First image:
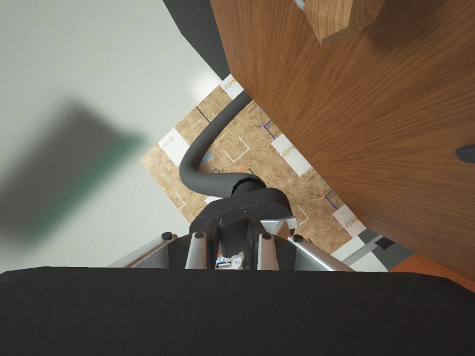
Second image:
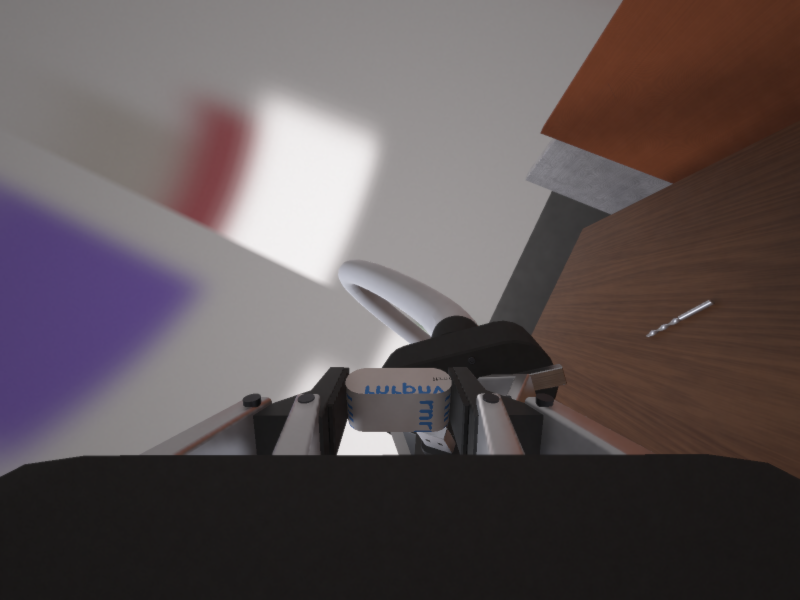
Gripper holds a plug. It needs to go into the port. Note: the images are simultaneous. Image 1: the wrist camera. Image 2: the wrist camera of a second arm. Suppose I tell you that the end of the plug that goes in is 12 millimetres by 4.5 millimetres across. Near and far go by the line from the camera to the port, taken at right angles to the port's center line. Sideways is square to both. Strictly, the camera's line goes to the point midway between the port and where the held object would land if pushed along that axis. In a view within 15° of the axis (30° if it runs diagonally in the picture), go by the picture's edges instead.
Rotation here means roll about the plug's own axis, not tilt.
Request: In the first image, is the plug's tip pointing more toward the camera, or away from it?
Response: Away

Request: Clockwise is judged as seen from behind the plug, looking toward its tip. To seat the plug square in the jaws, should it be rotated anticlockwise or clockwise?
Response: Clockwise

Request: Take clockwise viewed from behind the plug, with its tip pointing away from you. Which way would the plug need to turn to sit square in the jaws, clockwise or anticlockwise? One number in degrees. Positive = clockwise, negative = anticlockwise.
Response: 24.9

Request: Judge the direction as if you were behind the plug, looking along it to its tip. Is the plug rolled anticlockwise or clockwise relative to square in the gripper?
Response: Anticlockwise

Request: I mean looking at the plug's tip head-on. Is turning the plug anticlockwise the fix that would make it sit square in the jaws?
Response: Yes
